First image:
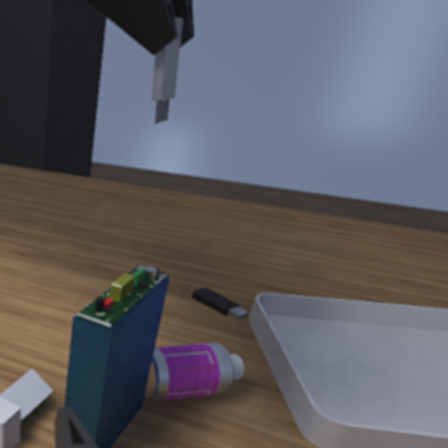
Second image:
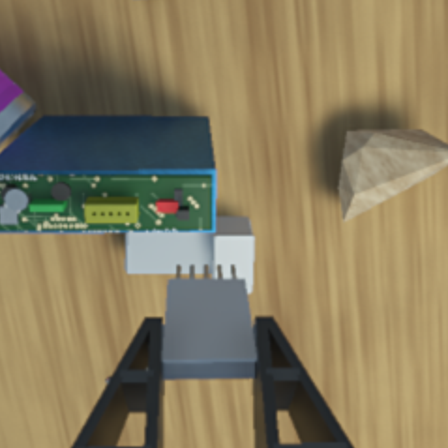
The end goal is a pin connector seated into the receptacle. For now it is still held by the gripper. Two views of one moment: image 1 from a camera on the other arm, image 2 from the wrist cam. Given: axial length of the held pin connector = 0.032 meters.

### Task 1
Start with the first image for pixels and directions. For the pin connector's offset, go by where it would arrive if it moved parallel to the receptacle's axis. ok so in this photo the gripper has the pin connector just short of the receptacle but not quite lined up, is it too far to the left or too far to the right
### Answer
too far to the right
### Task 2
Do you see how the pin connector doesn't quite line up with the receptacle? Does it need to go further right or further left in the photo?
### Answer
It needs to go further left.
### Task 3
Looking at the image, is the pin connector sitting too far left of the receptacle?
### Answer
No
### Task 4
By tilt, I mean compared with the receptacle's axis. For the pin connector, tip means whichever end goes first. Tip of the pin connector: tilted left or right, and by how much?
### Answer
Right by 5°
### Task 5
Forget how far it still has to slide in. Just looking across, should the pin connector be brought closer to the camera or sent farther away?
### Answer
farther away
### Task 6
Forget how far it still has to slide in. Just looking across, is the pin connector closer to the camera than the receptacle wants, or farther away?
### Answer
closer
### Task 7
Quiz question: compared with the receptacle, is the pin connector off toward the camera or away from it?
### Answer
Toward it
